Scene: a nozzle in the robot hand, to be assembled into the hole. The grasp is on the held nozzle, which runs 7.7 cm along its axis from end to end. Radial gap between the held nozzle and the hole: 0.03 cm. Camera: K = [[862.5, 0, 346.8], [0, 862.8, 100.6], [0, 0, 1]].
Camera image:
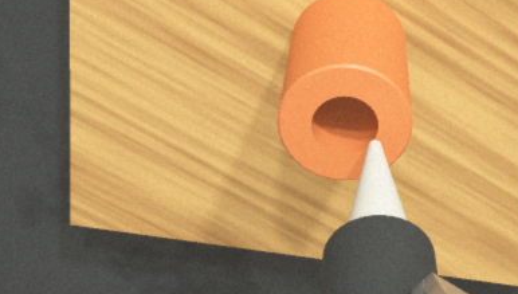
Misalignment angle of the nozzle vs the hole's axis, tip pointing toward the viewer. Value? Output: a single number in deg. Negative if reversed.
1

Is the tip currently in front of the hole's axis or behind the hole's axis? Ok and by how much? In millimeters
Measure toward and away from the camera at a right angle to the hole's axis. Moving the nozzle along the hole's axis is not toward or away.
behind, 3 mm

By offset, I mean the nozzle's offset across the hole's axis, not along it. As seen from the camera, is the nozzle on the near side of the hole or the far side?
far
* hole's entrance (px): (344, 125)
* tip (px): (374, 145)
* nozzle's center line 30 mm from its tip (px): (379, 278)
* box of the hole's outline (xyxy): [311, 96, 378, 153]
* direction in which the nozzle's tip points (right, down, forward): [0.01, -0.50, 0.86]
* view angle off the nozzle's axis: 33°
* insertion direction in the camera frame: [0.02, -0.49, 0.87]
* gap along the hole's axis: 1 mm
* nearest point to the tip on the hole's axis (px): (344, 129)
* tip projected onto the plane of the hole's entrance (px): (374, 141)
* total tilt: 1°
